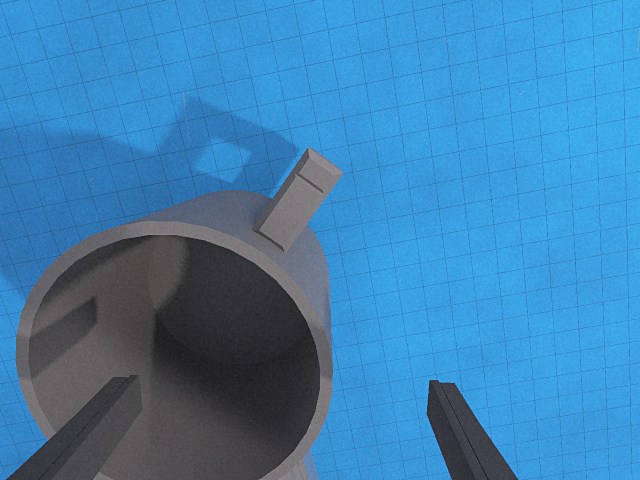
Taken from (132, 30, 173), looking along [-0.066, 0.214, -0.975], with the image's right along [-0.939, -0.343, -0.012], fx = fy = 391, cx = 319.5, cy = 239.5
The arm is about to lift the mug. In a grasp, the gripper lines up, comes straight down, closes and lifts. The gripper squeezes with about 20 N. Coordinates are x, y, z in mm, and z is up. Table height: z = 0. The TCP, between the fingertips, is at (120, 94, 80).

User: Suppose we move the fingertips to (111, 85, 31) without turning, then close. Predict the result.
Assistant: It's held firmly, and lifts cleanly.

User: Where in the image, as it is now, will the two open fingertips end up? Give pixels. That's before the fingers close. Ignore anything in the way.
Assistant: (227, 302) and (425, 305)

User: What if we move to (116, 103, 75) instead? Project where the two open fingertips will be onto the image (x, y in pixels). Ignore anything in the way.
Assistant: (155, 413) and (423, 417)

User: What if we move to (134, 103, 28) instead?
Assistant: (161, 321) and (353, 324)

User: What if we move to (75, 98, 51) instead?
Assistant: (299, 391) and (519, 395)

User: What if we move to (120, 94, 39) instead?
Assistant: (191, 326) and (399, 329)
